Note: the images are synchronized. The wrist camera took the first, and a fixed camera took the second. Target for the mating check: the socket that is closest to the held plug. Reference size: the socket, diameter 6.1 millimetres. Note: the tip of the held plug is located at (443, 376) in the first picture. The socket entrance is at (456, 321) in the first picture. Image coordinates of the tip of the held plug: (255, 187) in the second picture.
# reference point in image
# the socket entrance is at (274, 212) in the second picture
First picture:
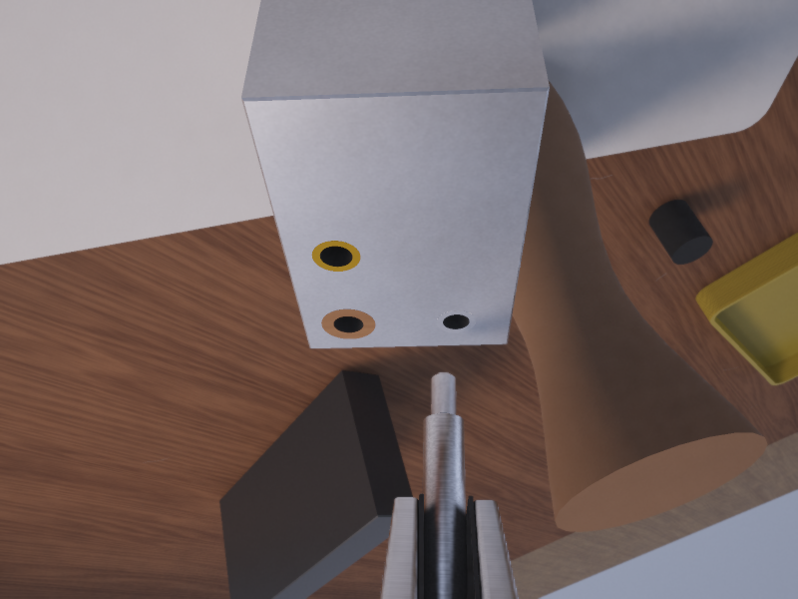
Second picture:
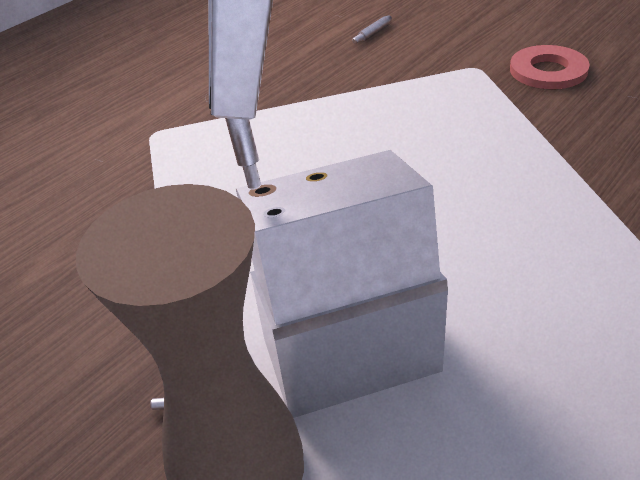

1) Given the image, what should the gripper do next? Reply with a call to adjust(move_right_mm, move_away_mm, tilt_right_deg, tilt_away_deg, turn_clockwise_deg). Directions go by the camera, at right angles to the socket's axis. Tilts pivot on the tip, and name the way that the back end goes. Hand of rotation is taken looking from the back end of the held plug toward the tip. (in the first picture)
adjust(3.5, -5.0, 2, -2, 0)
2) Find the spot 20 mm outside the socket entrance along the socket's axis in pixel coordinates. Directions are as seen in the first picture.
(460, 400)
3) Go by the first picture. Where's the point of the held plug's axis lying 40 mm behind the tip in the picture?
(444, 561)
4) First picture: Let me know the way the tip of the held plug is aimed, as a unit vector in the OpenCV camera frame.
[0.03, -0.83, 0.55]
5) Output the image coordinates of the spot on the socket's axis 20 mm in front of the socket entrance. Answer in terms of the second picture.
(264, 166)
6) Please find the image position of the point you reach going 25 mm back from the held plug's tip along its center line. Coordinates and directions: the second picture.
(239, 127)
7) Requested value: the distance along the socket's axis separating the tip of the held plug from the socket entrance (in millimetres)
11 mm
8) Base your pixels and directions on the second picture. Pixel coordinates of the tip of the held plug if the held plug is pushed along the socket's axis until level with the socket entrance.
(260, 212)
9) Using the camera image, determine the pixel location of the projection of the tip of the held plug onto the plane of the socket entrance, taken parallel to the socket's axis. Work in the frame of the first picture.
(441, 334)
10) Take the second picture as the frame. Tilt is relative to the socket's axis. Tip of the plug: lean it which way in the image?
Left
